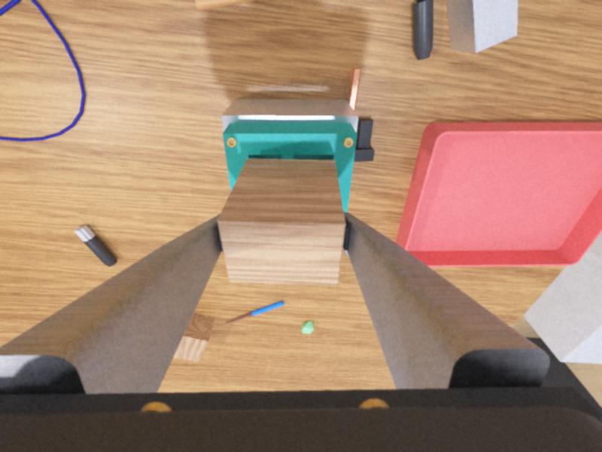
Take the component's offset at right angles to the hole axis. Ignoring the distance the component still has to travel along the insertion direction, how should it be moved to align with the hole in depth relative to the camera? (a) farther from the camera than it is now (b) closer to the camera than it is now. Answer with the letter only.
a
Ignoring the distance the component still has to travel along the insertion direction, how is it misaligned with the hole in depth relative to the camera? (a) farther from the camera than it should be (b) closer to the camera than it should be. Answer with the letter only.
b
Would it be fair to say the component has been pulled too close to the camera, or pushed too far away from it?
pulled
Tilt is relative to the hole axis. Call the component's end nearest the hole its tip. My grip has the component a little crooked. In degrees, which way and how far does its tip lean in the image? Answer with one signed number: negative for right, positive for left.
-3°
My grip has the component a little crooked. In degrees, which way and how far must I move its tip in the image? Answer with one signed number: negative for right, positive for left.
3°
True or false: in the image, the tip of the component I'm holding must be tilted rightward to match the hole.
False
